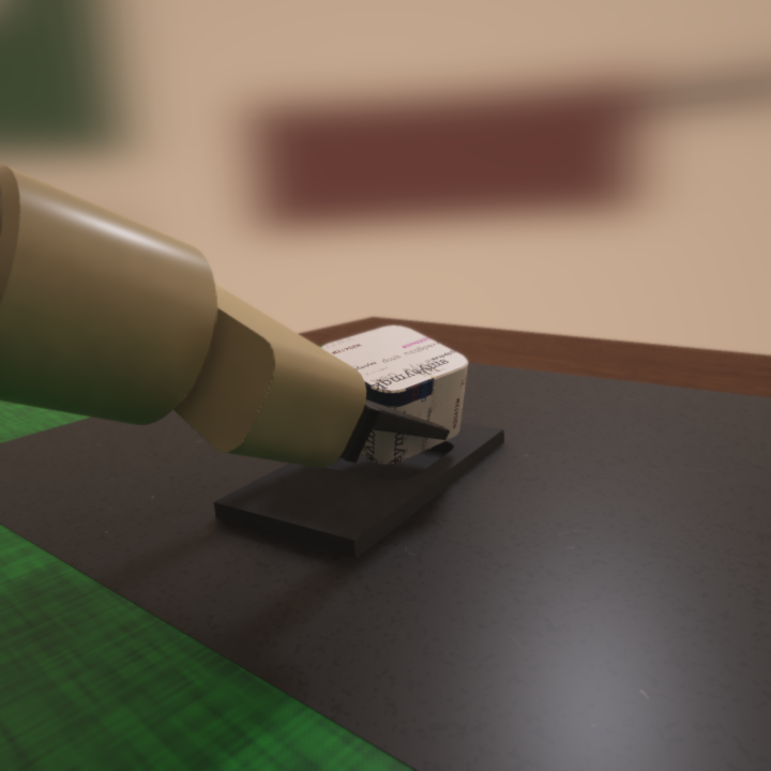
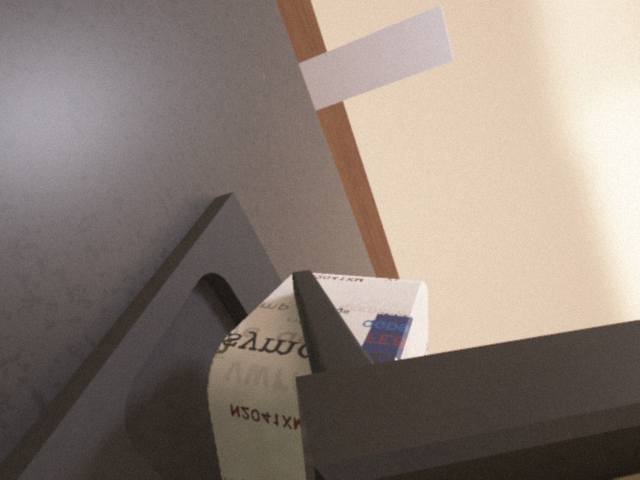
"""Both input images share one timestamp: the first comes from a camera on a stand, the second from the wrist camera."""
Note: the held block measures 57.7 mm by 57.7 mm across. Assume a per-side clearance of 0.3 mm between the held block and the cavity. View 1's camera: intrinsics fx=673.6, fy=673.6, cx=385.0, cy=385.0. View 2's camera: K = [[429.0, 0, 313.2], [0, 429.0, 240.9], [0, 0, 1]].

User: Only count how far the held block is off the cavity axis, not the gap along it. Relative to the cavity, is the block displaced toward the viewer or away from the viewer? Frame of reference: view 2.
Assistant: Away from the viewer
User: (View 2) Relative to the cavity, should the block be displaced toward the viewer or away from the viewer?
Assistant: Toward the viewer
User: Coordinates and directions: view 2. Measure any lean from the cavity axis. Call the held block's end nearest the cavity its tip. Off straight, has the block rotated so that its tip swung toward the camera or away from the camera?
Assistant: Toward the camera
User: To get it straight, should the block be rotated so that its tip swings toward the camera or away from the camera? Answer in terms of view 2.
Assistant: Away from the camera
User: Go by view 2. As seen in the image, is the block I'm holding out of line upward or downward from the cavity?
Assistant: downward
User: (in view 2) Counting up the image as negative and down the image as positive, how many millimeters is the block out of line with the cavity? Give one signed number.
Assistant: +0.9 mm
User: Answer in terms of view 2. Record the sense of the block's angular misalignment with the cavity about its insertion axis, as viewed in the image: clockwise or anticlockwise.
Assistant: clockwise
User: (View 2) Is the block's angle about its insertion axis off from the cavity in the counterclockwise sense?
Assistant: No.
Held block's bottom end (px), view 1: x=388, y=424
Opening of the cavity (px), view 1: x=385, y=453
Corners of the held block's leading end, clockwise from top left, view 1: x=311, y=418, x=393, y=387, x=466, y=431, x=382, y=470
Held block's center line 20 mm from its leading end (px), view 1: x=390, y=390
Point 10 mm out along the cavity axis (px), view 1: x=384, y=435
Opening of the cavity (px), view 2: x=223, y=393
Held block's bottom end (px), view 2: x=273, y=391
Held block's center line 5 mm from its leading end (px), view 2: x=289, y=394
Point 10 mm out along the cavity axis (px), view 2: x=252, y=390
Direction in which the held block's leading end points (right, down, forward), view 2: [-0.93, -0.04, 0.36]
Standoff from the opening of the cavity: 15.7 mm
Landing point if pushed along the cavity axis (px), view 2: x=227, y=395
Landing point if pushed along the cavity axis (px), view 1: x=390, y=453
